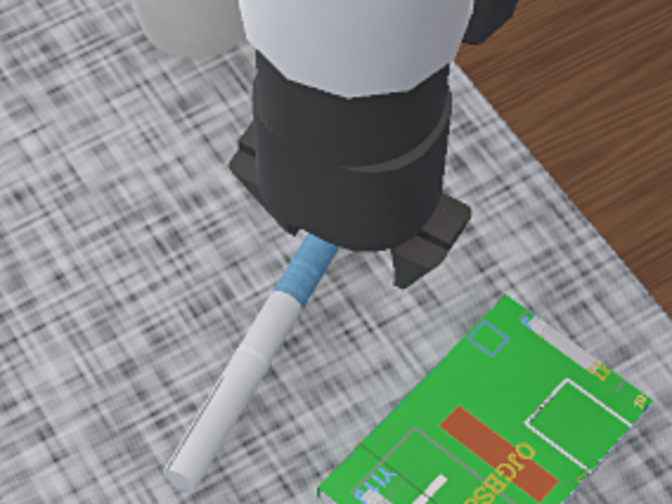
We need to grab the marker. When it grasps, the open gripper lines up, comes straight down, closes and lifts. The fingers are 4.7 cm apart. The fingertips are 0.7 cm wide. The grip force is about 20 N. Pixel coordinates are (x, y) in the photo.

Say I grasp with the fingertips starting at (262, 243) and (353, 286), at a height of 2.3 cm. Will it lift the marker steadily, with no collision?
No
